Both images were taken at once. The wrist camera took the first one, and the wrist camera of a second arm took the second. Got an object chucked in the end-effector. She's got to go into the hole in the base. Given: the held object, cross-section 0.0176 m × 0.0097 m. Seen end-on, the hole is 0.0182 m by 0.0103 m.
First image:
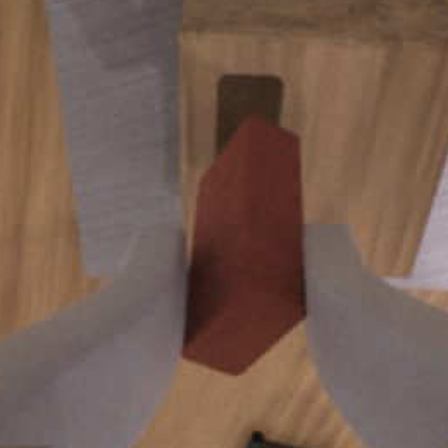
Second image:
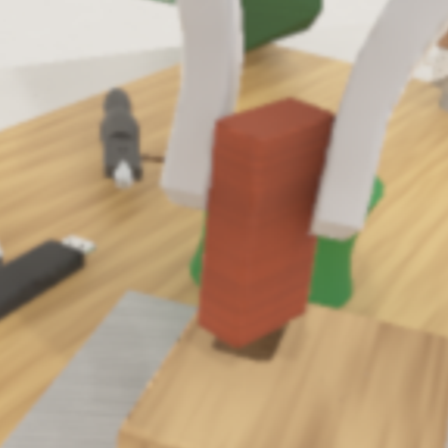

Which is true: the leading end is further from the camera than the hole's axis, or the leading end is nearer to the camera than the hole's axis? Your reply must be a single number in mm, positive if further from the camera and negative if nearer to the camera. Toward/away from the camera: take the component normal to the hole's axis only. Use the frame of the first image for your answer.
4.1
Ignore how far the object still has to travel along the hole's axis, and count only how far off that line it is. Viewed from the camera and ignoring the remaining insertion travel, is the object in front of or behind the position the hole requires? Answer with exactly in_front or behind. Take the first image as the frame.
behind
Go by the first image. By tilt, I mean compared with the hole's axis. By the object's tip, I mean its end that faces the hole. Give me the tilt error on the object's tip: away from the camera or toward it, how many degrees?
Toward the camera, 2°
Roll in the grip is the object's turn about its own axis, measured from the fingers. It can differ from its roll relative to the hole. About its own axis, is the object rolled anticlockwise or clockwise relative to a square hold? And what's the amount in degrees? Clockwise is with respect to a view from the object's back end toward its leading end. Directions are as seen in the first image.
32 deg clockwise
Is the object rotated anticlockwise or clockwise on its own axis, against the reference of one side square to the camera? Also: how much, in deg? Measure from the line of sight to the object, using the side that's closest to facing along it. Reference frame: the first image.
29 deg clockwise
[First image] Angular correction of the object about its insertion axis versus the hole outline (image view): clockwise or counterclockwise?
counterclockwise
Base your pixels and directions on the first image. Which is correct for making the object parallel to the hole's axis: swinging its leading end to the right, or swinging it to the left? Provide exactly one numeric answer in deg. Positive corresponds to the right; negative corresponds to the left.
-2
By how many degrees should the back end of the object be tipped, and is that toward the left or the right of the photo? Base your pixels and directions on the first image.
2°, toward the right.
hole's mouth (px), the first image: (248, 124)
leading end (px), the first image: (248, 161)
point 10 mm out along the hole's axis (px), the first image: (248, 162)
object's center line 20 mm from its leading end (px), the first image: (244, 254)
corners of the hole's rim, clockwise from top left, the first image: (217, 73), (285, 75), (275, 170), (214, 168)
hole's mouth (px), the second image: (252, 330)
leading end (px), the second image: (252, 318)
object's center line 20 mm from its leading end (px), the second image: (265, 205)
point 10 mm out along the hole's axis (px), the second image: (261, 277)
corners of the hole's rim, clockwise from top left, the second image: (237, 300), (293, 314), (270, 364), (208, 348)
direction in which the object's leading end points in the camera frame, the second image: [-0.05, 0.84, 0.54]
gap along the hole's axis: 4.5 mm
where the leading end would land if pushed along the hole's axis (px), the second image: (248, 342)
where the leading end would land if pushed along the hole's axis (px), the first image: (247, 145)
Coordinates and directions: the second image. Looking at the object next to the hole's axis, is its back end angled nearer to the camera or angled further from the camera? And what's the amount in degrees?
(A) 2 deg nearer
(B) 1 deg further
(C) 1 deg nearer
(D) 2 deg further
A
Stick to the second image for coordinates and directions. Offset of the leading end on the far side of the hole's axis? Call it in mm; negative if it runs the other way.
-4.1
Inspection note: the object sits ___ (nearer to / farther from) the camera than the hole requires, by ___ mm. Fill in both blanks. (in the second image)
Nearer to, 4.1 mm
